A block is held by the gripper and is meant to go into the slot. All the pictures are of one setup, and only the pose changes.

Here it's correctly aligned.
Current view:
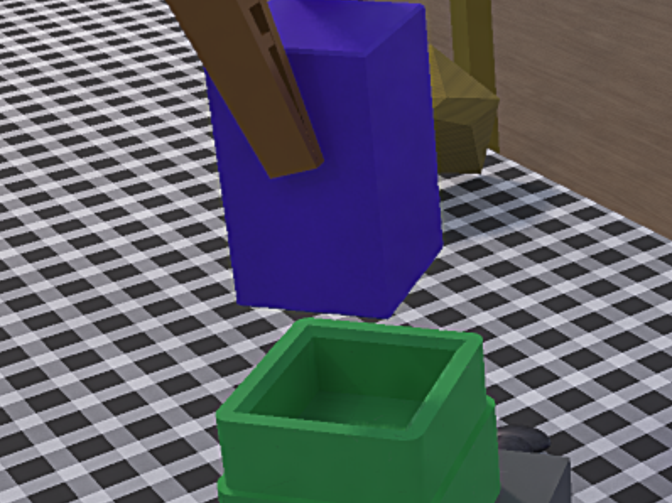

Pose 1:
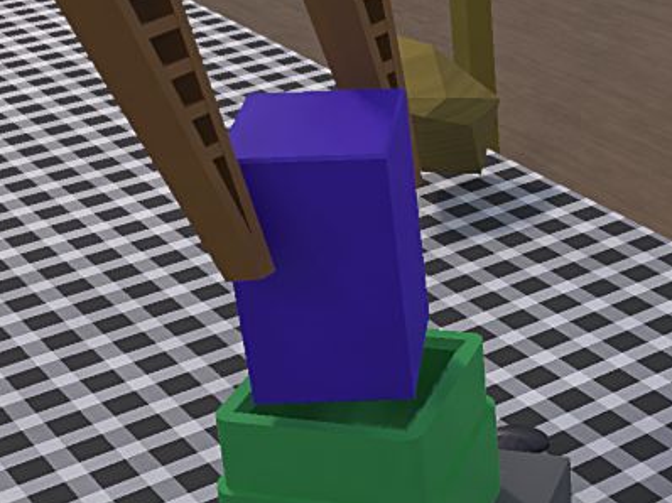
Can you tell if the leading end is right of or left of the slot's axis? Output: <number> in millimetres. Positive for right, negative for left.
-1.5

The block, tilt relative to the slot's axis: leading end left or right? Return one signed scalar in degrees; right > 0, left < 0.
+1
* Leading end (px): (345, 360)
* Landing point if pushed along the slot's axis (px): (348, 379)
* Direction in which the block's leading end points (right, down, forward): [0.03, 0.88, 0.47]

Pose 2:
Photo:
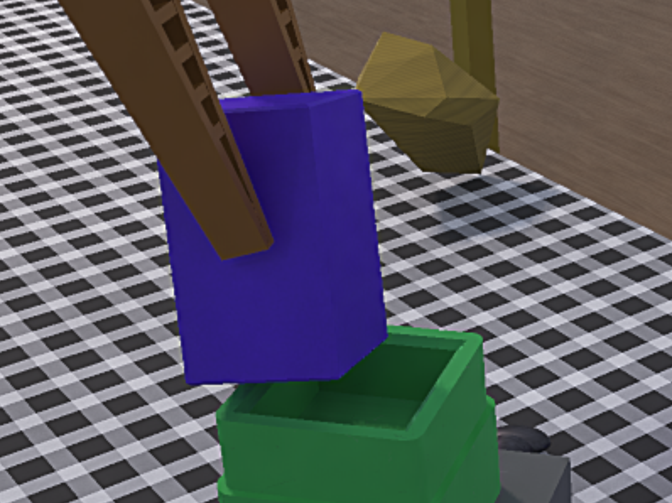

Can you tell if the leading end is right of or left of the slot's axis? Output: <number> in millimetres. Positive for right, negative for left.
-13.6
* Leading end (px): (291, 362)
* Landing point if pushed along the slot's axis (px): (294, 385)
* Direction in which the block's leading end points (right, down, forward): [0.08, 0.98, 0.16]
